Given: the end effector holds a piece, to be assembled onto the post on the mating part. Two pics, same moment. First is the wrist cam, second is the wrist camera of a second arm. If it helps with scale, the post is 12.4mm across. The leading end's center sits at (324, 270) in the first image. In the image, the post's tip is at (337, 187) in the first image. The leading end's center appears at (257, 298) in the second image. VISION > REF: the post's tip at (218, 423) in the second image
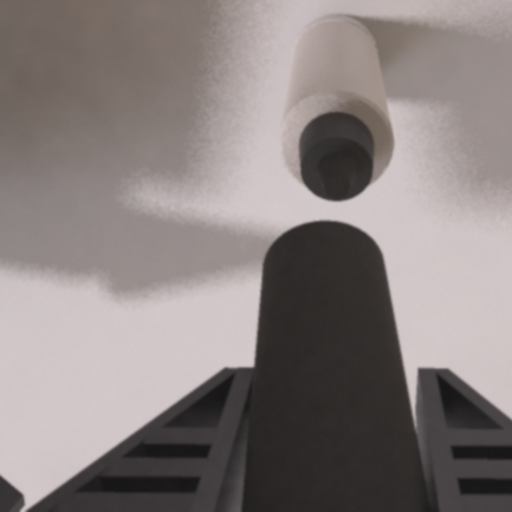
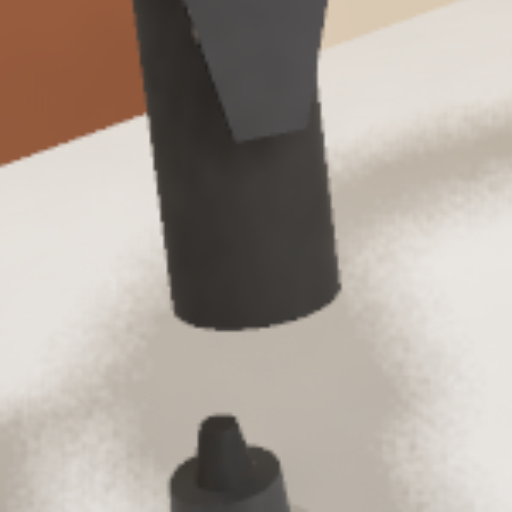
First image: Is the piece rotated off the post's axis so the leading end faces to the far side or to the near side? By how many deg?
1° to the near side

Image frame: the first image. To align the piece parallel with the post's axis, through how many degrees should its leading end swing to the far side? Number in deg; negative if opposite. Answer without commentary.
1

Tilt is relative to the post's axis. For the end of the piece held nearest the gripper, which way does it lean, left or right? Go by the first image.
right

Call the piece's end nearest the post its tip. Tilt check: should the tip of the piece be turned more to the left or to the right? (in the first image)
right

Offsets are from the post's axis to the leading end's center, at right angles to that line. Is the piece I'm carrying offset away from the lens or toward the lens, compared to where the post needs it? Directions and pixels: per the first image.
It's offset away from the lens.

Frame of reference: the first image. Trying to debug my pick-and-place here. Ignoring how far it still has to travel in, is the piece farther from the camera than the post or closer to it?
Farther
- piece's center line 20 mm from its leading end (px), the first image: (329, 385)
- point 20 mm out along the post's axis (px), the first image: (338, 270)
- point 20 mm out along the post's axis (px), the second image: (191, 230)
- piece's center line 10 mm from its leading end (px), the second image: (245, 198)
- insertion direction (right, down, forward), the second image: [0.11, 0.98, 0.16]
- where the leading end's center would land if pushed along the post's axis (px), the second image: (273, 421)
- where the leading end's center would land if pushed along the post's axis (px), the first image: (324, 218)

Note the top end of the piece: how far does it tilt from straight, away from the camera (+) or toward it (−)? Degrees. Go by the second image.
2°

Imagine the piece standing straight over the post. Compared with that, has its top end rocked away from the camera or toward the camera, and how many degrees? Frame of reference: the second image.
Away from the camera, 2 degrees.
